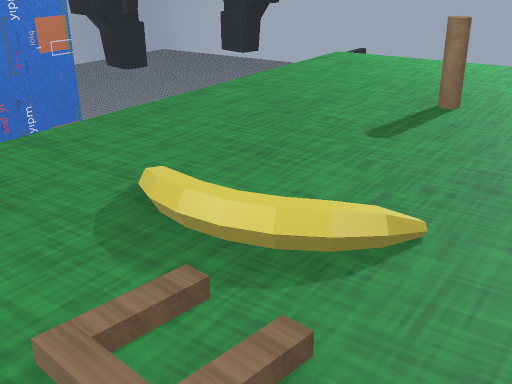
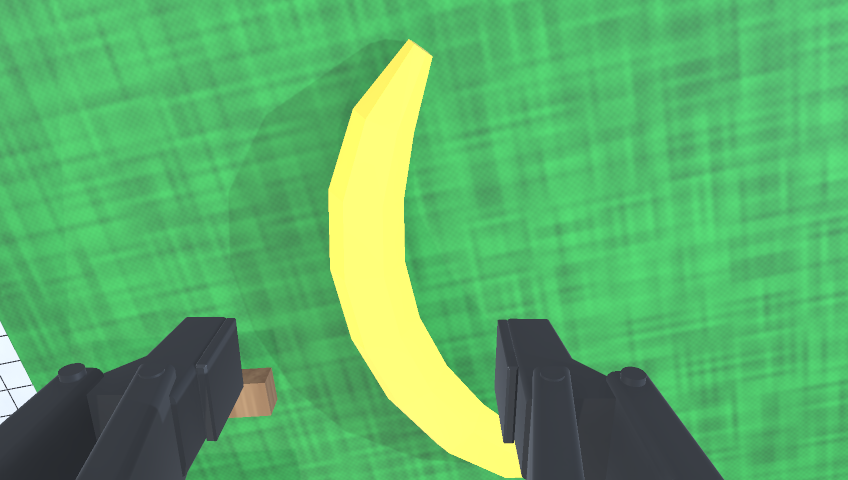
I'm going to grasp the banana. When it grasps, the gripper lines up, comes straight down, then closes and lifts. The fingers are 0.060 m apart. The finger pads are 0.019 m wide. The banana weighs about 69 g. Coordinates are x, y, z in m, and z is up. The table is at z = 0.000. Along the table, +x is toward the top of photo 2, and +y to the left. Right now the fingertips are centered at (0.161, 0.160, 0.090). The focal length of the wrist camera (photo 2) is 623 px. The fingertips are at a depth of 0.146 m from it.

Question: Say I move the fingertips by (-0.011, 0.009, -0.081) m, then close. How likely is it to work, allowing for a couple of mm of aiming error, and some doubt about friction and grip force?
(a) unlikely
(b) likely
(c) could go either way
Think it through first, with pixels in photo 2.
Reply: Open fingertips: (282, 264) and (447, 265)
Their height above the table: 0.009 m
Way in: clear.
The fingers overlap it by 0.015 m from their tips.
Width at the pads: 0.029 m
Once gripped, the pads press on it about 5° from head-on.
Weight: about 69 g
Center of mass: (413, 318), 0.026 m horizontally from the middle of where it's gripped
The pads can hold that.
Answer: b

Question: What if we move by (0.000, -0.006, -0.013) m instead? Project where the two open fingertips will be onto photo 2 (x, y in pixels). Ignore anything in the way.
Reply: (277, 325) and (512, 327)

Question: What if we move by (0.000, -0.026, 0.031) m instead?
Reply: (332, 440) and (652, 442)
